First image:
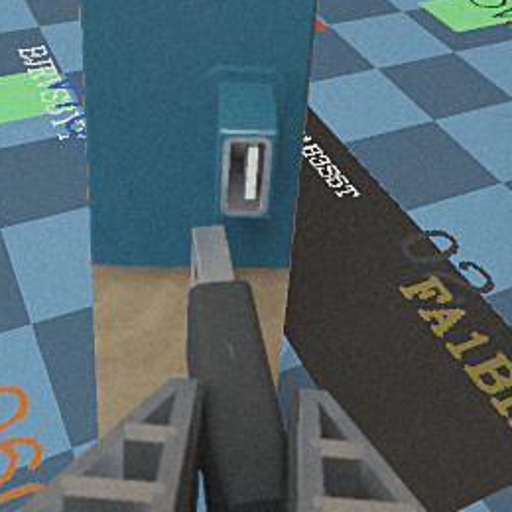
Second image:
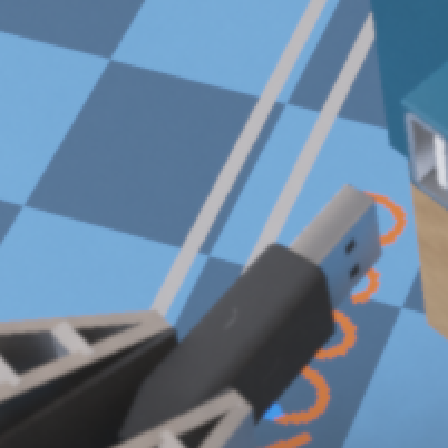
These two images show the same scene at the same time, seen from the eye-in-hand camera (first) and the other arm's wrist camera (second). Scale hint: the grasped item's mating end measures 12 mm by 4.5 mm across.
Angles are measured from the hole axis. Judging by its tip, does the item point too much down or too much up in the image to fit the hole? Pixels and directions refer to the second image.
up
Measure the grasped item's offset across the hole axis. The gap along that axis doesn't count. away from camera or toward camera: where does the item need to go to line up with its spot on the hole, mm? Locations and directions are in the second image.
toward camera, 10.7 mm
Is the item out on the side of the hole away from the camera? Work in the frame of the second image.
Yes
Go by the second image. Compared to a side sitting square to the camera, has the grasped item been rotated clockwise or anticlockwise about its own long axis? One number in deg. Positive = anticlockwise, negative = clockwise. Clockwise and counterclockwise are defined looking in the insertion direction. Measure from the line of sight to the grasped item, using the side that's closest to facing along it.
26.6
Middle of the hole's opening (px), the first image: (245, 177)
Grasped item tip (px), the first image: (206, 257)
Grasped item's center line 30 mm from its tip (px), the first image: (238, 439)
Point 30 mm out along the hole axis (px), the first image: (250, 339)
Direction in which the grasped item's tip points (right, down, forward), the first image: [-0.19, -0.48, 0.86]
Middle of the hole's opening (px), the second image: (430, 162)
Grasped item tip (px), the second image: (365, 219)
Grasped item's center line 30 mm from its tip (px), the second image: (209, 395)
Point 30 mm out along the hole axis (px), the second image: (244, 323)
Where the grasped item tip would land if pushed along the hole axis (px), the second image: (404, 185)
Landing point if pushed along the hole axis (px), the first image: (207, 225)
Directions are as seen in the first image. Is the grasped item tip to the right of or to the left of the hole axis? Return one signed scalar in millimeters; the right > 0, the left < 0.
-5.7
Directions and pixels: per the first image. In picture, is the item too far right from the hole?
No
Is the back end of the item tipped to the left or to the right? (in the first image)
right
